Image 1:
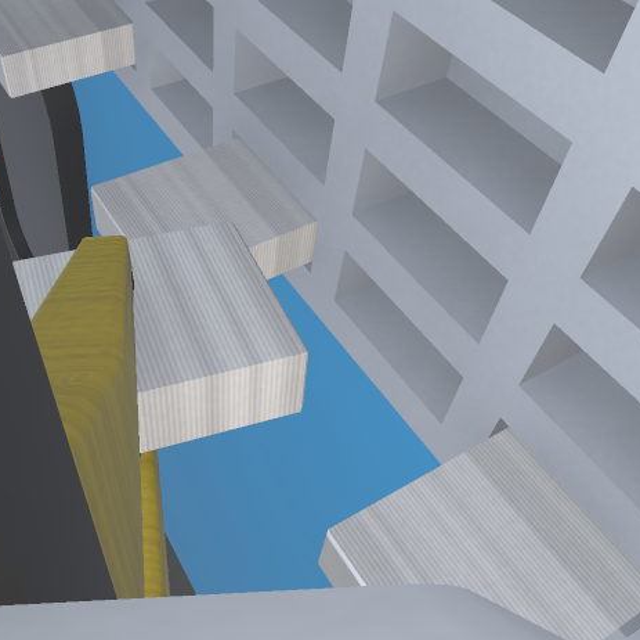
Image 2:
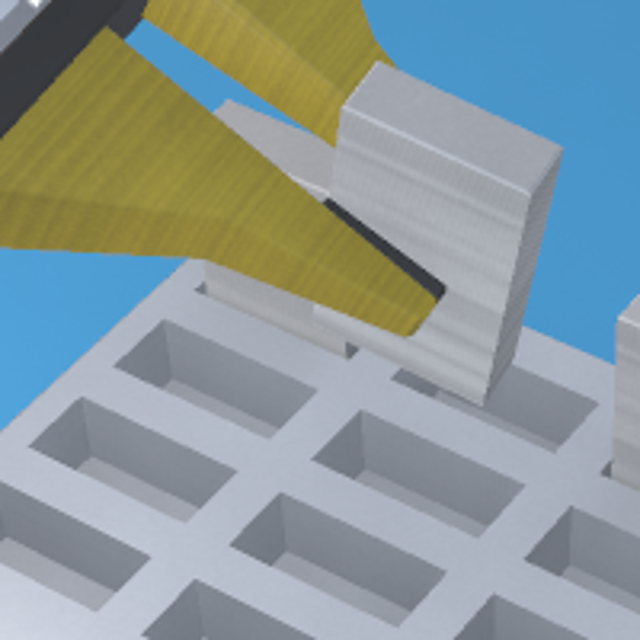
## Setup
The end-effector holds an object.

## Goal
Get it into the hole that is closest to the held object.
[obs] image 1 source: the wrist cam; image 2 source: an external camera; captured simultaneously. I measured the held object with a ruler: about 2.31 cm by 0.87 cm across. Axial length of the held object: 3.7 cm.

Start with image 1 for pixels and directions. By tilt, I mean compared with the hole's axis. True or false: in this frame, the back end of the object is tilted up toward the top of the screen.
True
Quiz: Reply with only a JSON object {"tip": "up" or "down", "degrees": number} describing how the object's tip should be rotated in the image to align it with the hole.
{"tip": "up", "degrees": 10}
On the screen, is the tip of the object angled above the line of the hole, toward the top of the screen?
No
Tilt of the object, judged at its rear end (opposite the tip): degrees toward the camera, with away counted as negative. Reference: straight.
-6°
